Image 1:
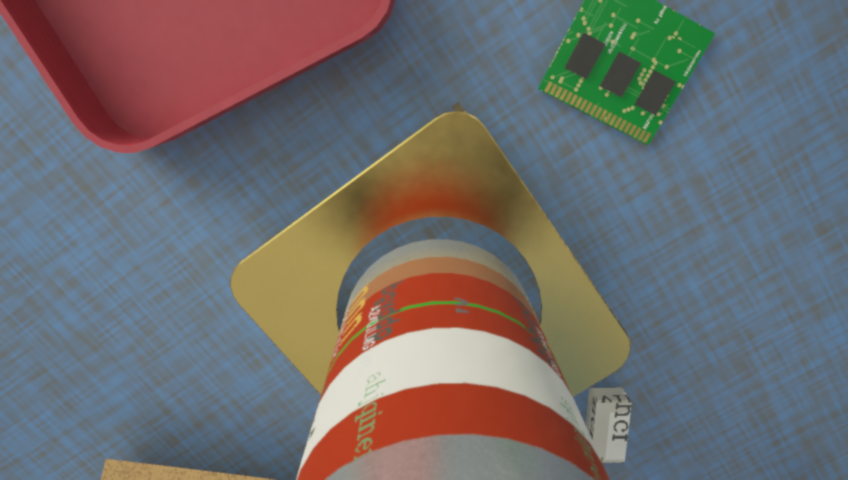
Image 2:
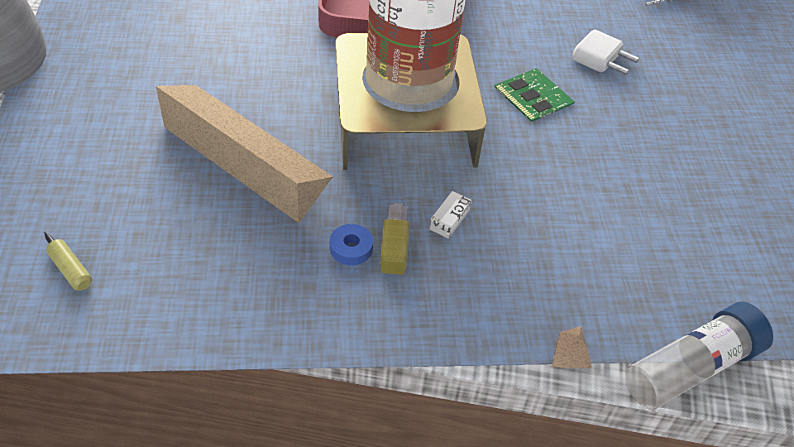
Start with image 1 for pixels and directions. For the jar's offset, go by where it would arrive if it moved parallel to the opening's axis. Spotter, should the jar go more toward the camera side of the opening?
Yes
